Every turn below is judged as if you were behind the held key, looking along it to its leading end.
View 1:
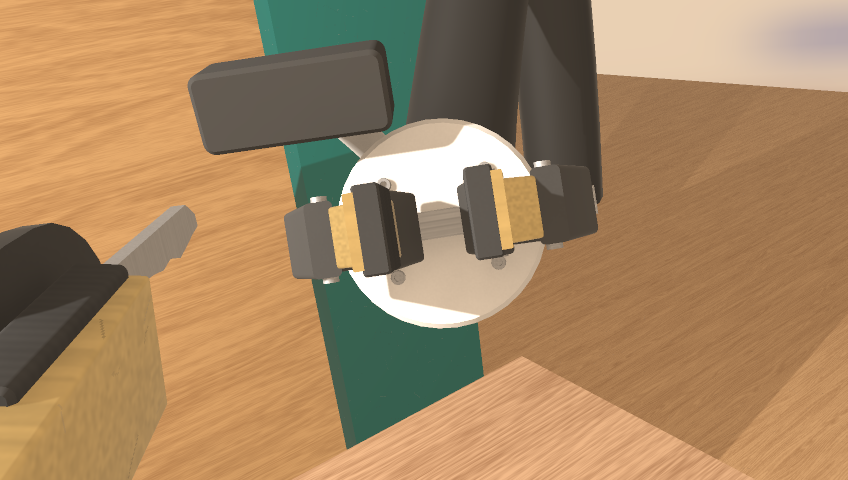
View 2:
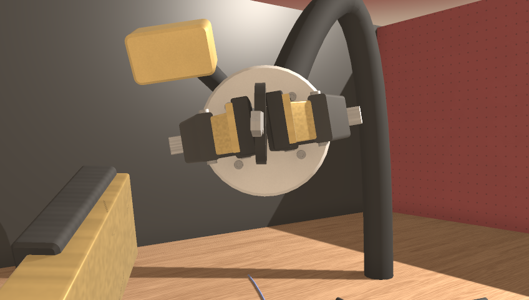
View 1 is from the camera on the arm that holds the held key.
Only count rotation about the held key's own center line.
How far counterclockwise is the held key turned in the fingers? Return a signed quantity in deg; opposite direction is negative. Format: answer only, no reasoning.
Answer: 9
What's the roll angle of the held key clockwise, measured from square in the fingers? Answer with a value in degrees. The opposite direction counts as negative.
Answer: -9
